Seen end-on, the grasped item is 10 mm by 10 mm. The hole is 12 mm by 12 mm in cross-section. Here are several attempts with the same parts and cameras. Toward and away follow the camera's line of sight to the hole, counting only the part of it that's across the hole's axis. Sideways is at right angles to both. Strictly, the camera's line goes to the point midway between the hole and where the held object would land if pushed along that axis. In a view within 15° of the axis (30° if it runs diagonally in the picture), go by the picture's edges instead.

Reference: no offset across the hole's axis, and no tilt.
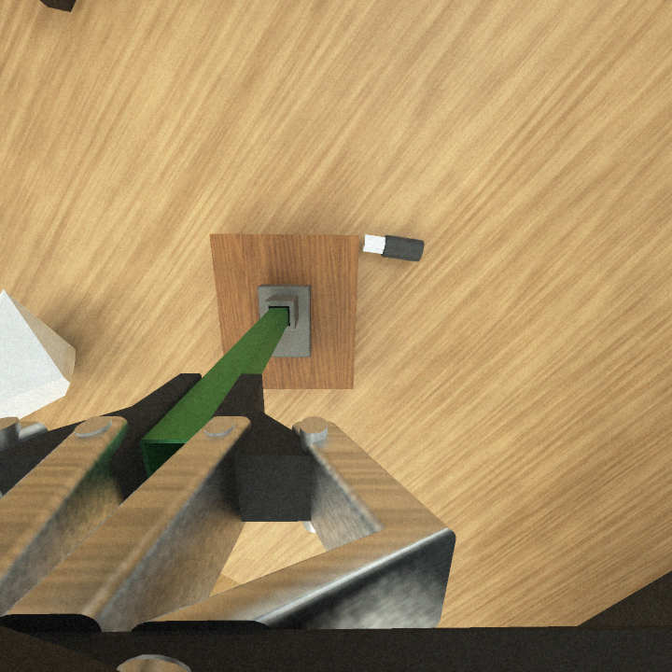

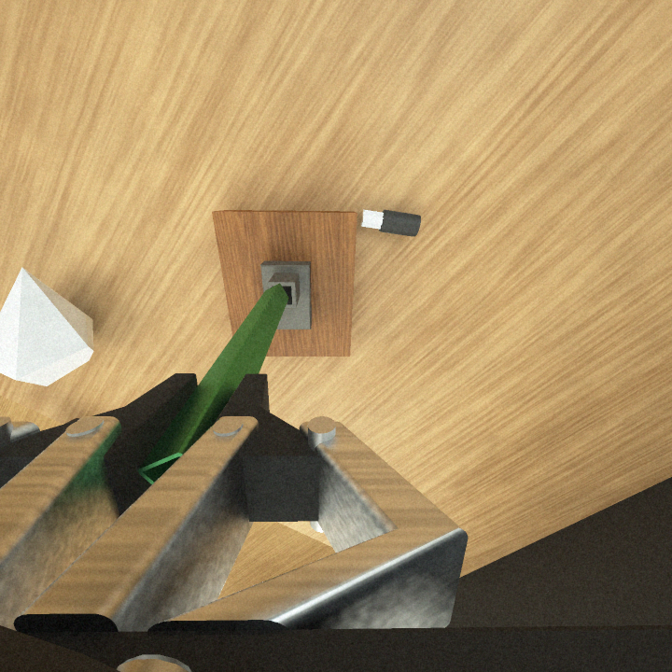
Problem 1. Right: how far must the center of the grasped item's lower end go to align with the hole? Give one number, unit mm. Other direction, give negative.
+2.9
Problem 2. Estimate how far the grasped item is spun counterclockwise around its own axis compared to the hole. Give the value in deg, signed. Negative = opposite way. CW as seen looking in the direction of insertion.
+27.6
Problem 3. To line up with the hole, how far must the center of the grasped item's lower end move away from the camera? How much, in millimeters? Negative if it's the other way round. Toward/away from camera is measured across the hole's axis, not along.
+6.0
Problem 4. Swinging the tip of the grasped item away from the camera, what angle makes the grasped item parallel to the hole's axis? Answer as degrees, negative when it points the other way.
-1.1
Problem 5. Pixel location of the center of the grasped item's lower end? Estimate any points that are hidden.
[277, 294]

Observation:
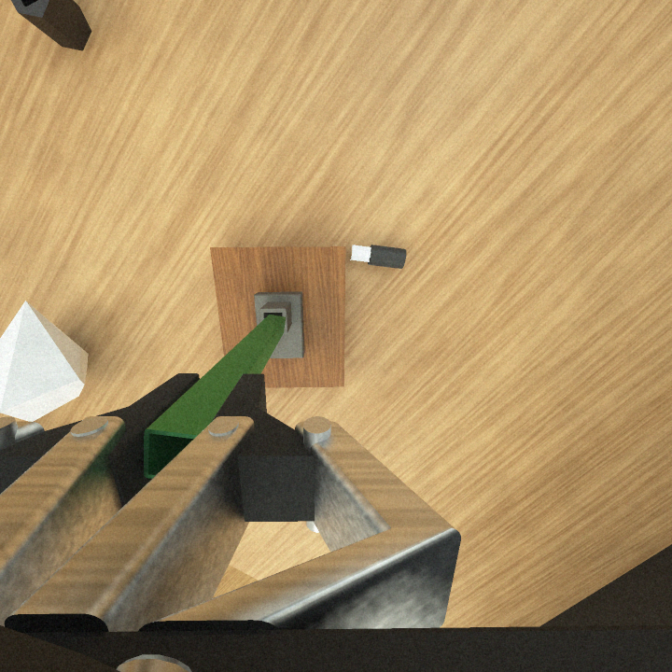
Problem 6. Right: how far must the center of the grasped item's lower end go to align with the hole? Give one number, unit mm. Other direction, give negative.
-5.1
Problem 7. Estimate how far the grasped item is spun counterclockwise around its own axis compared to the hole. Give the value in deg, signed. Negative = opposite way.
-10.0
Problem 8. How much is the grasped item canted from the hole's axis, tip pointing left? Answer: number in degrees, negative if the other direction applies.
+1.1
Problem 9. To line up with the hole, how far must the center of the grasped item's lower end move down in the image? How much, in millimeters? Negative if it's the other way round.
+3.2
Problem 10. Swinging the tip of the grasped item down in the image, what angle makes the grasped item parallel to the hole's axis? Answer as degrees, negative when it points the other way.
-2.9
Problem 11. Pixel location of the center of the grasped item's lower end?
[276, 324]

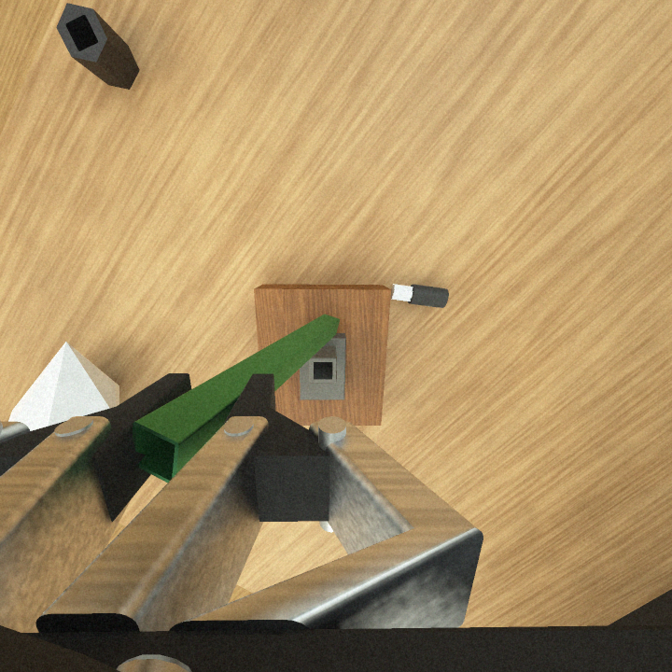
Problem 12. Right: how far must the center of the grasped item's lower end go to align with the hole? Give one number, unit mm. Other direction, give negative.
-4.0
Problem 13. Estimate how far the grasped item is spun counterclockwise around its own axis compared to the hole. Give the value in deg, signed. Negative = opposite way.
-14.2
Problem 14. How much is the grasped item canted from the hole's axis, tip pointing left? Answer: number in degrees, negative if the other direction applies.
-16.9
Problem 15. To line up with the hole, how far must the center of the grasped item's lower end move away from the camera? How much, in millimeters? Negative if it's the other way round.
+33.0
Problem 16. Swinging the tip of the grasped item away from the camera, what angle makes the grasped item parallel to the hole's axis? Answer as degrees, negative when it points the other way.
-2.5
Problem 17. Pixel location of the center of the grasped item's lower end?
[329, 324]
